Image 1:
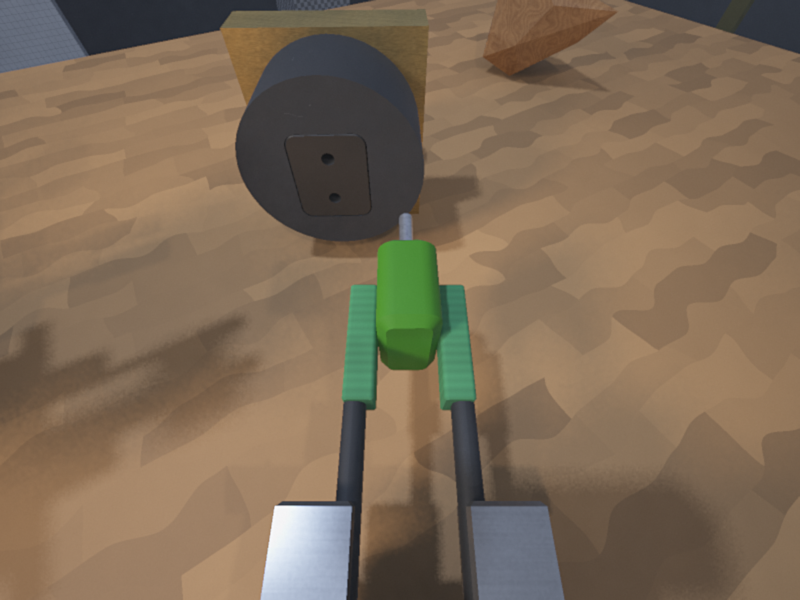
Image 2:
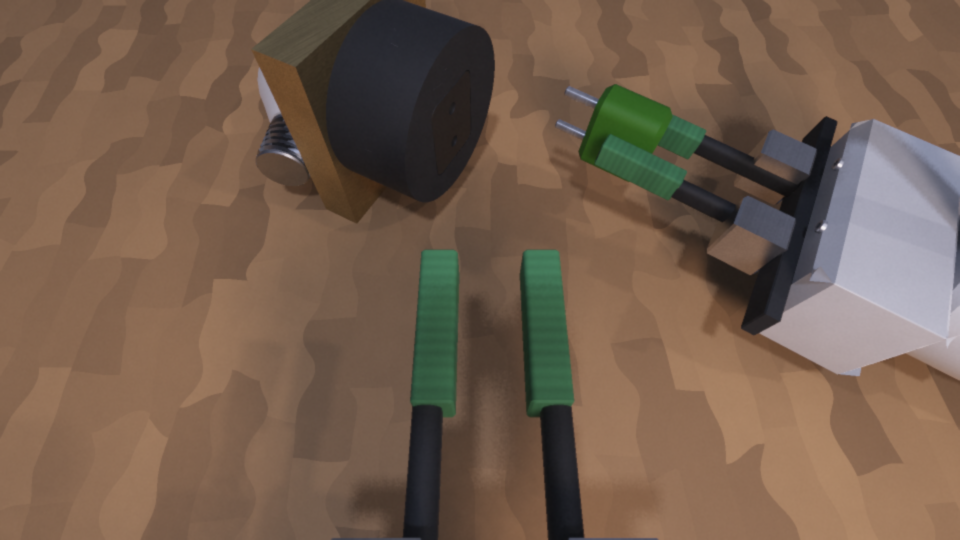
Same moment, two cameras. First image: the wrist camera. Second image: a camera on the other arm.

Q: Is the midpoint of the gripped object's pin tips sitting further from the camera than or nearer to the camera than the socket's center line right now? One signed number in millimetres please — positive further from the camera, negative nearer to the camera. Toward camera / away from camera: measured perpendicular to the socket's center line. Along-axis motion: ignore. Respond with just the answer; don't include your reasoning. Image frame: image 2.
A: +19.1
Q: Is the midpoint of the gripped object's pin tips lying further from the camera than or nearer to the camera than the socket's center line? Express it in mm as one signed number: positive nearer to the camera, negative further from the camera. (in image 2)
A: -19.1
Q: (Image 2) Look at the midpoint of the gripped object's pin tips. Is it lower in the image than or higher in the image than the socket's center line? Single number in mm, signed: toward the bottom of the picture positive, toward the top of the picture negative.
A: -23.2
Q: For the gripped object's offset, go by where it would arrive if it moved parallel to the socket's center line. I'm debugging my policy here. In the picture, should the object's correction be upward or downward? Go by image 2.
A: Downward
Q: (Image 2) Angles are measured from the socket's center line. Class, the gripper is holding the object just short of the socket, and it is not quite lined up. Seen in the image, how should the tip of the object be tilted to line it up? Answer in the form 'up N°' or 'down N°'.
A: down 4°
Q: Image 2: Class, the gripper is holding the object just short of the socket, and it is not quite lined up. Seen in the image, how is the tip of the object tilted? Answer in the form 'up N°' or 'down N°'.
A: up 4°
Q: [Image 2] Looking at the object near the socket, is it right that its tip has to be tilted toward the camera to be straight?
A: No
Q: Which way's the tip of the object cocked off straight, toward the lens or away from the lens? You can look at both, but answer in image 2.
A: Toward
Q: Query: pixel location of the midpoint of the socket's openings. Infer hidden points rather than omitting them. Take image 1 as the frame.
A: [331, 179]
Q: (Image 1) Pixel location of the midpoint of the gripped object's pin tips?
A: [405, 236]
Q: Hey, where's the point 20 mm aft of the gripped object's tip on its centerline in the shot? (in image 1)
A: [406, 282]
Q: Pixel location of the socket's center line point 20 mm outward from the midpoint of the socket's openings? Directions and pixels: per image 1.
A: [327, 210]
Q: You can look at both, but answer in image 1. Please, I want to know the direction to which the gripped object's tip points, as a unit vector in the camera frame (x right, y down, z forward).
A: [-0.01, -0.85, 0.52]
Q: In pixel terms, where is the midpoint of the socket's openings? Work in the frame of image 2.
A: [453, 125]
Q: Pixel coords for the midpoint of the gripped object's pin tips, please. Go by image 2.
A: [561, 107]
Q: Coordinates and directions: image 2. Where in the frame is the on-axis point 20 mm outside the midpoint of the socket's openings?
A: [493, 141]
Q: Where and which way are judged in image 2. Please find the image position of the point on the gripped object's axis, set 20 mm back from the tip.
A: [602, 126]
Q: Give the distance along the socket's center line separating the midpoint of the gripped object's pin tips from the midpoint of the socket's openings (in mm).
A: 38.2 mm
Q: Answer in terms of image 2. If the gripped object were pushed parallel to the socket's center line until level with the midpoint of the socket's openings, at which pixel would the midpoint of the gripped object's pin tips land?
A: [485, 79]
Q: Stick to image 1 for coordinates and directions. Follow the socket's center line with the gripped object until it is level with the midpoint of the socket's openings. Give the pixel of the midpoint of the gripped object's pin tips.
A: [401, 172]
